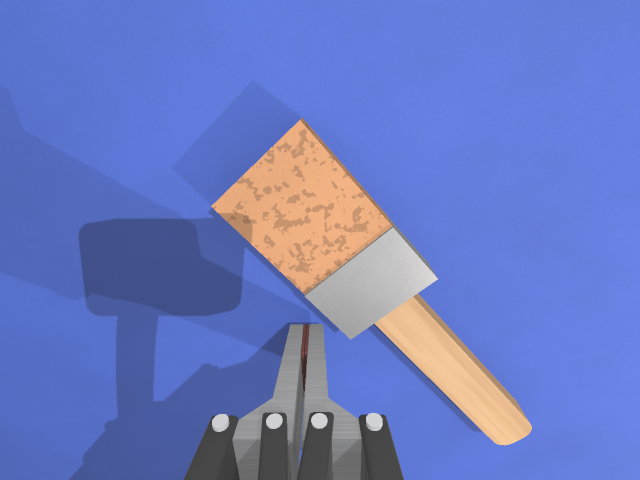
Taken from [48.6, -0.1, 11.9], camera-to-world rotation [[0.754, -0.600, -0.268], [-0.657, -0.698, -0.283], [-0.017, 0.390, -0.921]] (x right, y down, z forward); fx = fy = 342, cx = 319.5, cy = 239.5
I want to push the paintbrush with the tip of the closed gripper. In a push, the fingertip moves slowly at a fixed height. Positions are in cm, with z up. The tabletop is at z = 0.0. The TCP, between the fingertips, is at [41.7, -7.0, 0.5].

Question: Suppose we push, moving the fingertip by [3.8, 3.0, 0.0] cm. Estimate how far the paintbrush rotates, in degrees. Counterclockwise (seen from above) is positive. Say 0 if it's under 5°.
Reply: -18

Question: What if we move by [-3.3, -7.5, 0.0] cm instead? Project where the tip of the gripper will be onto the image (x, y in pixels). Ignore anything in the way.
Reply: [357, 471]
